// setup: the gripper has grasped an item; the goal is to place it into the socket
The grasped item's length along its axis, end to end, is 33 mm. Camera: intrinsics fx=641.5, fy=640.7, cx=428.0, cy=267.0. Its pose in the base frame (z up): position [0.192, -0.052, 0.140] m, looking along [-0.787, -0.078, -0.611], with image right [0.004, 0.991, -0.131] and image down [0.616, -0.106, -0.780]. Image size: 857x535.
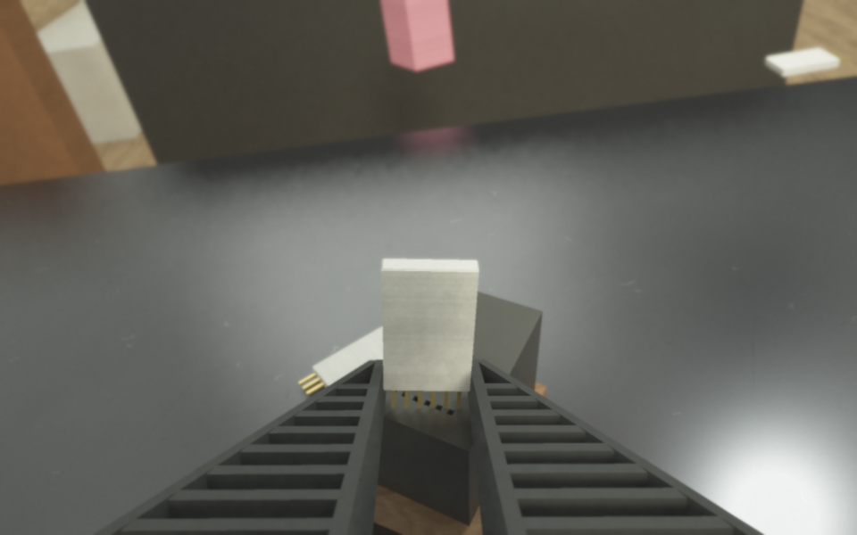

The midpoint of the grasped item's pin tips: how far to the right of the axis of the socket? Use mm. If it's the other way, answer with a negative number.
1

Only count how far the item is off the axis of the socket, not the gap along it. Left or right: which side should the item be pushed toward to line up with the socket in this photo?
left

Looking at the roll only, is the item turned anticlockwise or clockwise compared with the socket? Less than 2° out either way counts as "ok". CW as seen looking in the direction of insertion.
Anticlockwise

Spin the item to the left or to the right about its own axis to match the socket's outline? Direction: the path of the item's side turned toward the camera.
Left

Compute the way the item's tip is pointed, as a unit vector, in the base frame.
[0.11, -0.15, -0.98]

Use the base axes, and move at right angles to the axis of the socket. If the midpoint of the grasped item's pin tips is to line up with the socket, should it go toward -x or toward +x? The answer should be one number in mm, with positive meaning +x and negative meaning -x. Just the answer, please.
-2

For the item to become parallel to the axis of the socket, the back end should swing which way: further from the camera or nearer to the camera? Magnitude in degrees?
Nearer, 8°

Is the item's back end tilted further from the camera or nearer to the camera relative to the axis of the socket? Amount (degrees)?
Further, 8°

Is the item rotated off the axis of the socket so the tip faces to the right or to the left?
Left

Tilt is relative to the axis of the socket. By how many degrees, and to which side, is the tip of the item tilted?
4° to the left

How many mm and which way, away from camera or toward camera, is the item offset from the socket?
2 mm toward the camera.

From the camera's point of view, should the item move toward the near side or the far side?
Toward the far side.

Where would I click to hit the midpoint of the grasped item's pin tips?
(426, 406)

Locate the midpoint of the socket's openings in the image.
(421, 400)

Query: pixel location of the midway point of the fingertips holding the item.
(426, 376)

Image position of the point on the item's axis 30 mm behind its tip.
(429, 278)

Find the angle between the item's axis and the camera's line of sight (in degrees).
46°

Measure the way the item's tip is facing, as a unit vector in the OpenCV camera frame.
[-0.02, 0.85, 0.53]

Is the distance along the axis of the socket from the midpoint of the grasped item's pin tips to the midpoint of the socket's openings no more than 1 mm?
Yes

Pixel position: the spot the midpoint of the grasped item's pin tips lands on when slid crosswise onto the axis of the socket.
(421, 398)

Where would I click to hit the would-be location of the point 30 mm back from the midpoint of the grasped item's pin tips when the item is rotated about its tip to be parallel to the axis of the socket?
(417, 295)

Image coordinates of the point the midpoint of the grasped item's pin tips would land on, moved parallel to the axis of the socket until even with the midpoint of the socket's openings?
(426, 408)
